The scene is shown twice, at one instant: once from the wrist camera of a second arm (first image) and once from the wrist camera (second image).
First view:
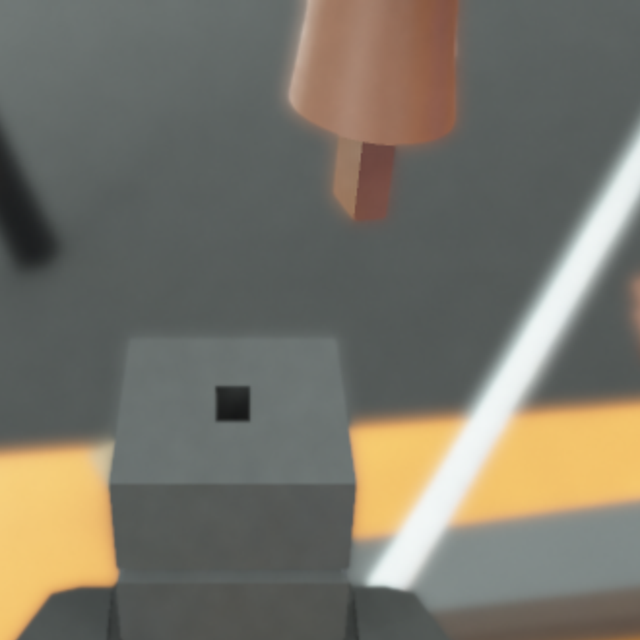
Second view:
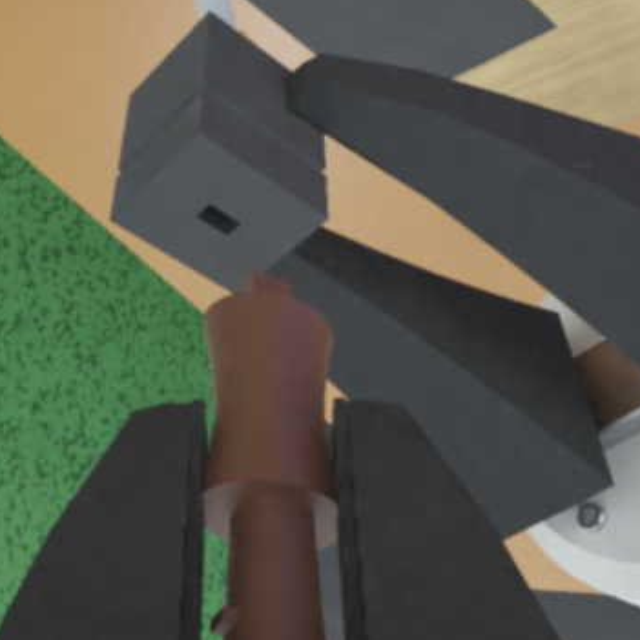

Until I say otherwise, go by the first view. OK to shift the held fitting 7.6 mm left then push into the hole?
Not yet. Swing the held fitting's back end 2 degrees left, pivoting on its tip. Roll it 14 degrees clockwise, as seen from its back end. Then make that move, and guide it straight in.
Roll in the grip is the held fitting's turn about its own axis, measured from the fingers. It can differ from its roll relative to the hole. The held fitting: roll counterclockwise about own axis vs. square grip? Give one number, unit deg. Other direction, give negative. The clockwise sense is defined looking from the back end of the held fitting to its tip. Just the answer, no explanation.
-27
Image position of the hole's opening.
(232, 403)
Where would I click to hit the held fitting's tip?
(358, 207)
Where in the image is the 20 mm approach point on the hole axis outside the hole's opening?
(232, 119)
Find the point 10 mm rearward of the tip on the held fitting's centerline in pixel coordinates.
(378, 38)
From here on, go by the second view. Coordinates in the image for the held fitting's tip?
(267, 282)
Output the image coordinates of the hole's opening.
(218, 220)
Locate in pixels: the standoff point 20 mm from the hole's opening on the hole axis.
(210, 363)
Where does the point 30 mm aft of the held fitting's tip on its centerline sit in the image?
(272, 563)
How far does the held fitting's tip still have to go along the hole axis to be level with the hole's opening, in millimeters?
14.7 mm
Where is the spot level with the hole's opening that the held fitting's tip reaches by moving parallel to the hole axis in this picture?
(268, 181)
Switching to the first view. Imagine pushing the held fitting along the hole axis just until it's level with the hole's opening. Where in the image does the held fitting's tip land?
(344, 407)
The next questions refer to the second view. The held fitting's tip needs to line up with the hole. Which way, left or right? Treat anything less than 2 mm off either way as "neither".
left
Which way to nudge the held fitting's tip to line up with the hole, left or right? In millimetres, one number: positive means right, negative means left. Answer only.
-5.1
